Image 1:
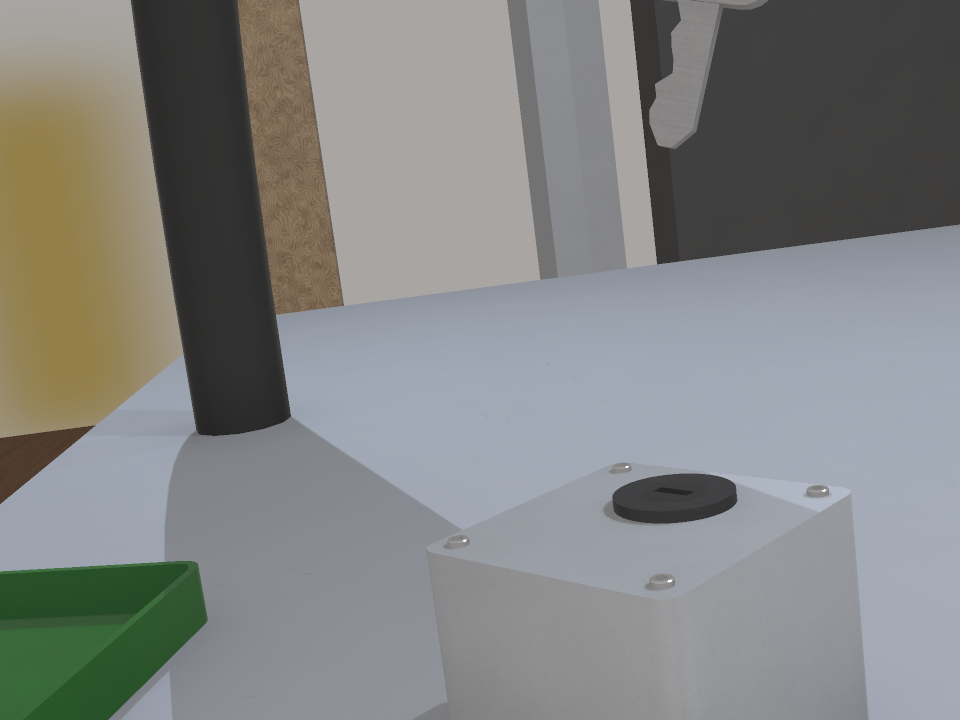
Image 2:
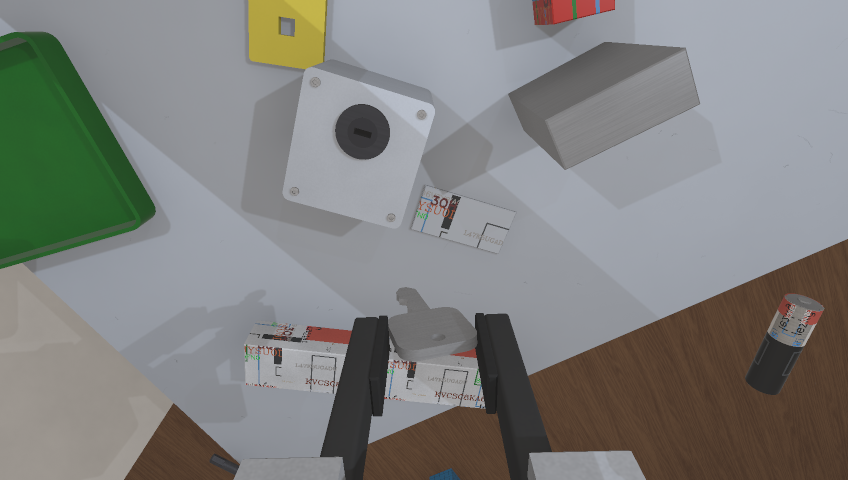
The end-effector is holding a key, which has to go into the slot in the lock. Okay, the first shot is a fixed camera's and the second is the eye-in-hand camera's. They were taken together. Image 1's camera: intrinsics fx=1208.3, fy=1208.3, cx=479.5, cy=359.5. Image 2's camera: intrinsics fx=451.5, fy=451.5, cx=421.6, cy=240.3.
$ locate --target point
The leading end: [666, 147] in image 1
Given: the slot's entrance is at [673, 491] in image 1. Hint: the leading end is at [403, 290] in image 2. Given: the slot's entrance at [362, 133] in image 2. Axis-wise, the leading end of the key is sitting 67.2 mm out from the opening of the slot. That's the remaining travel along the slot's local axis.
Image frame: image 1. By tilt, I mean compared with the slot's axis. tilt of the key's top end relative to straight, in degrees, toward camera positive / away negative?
-4°
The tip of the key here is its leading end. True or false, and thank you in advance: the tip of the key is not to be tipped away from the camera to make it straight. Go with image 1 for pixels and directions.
False
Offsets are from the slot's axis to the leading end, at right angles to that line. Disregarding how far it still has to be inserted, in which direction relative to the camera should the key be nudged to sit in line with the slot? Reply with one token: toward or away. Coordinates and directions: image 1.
away
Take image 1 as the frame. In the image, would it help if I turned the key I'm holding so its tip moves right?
Yes
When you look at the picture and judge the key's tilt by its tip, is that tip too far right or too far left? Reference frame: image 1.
The tip is too far left.
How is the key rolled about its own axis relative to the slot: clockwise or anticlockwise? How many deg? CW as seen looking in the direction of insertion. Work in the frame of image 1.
19° anticlockwise
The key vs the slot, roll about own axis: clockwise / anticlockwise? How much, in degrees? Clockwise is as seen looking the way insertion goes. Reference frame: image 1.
19° anticlockwise
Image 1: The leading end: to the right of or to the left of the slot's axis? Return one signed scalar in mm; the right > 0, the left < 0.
4.6
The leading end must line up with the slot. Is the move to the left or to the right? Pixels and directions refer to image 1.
Left
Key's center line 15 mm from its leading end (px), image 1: [688, 46]
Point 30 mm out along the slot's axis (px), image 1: [658, 341]
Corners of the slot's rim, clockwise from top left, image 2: [354, 127], [371, 132], [370, 138], [353, 133]
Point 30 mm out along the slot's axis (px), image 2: [354, 149]
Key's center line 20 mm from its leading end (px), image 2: [418, 313]
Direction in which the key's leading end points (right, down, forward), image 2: [-0.28, -0.25, 0.93]
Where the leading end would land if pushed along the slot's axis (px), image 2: [406, 216]
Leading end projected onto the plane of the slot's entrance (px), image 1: [708, 570]
